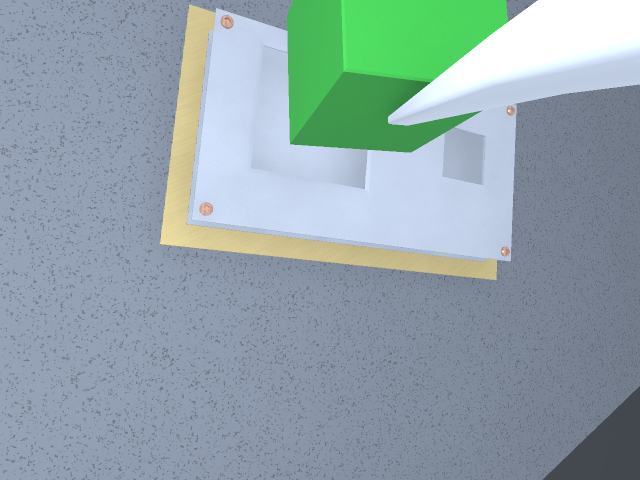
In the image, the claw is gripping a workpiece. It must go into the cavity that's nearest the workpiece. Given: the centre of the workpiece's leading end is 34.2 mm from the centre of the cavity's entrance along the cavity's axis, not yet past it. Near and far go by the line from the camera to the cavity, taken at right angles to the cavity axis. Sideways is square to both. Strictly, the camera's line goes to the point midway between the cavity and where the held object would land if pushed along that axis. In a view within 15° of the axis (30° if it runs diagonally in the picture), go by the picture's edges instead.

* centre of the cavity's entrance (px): [316, 119]
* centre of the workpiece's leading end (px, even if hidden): [350, 87]
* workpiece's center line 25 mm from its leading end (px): [374, 58]
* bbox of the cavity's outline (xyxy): [251, 44, 373, 188]
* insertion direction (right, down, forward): [-0.39, 0.06, 0.92]
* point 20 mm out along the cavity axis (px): [333, 105]
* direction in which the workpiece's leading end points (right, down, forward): [-0.30, 0.10, 0.95]
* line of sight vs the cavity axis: 30°
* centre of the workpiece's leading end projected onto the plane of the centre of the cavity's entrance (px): [319, 113]

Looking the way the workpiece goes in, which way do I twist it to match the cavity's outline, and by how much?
Clockwise, 6°

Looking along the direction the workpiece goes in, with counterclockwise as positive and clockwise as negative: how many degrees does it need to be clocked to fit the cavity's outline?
-6°

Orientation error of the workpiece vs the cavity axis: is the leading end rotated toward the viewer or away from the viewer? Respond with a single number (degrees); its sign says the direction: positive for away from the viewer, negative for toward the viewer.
3

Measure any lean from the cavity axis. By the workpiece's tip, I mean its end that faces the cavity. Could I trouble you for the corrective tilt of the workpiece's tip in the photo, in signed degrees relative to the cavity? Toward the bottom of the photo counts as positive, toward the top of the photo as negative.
-6°

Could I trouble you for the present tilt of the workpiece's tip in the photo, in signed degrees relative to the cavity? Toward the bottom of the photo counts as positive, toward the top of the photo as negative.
+6°

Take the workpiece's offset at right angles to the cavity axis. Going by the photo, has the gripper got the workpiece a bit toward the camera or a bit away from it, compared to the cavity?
A bit away from the camera, 3.4 mm.

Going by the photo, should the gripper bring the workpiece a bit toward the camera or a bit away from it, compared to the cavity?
A bit toward the camera, 3.4 mm.
